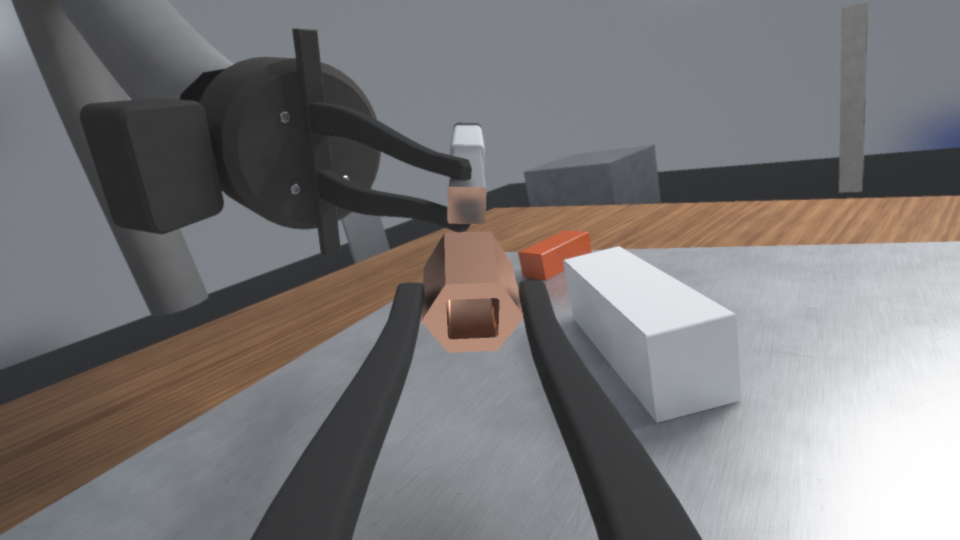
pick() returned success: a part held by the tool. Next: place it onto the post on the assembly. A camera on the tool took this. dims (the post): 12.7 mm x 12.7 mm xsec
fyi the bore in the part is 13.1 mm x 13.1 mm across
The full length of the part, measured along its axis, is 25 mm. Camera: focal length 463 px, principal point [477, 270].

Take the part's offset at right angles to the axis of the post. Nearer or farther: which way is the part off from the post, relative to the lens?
Farther
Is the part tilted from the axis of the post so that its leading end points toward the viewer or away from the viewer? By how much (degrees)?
toward, 10 deg
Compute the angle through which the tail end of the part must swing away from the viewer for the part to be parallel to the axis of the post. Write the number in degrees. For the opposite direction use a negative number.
-10
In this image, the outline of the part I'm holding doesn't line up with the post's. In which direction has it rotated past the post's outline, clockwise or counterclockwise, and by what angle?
Counterclockwise, 2°.
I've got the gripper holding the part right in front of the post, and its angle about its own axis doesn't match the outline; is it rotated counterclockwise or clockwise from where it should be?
It's rotated 2° counterclockwise from where it should be.
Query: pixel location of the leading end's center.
[468, 264]
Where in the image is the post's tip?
[466, 205]
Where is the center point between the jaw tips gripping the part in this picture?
[471, 288]
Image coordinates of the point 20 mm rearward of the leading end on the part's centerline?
[472, 307]
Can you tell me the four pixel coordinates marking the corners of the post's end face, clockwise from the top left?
[447, 186], [486, 187], [485, 224], [447, 223]
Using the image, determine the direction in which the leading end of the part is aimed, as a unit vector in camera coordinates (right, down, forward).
[-0.07, -0.57, 0.82]
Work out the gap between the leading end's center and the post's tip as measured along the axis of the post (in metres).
0.0242 m
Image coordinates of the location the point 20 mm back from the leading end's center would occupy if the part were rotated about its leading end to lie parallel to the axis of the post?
[468, 296]
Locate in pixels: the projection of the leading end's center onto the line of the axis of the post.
[466, 230]
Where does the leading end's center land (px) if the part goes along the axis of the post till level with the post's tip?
[468, 235]
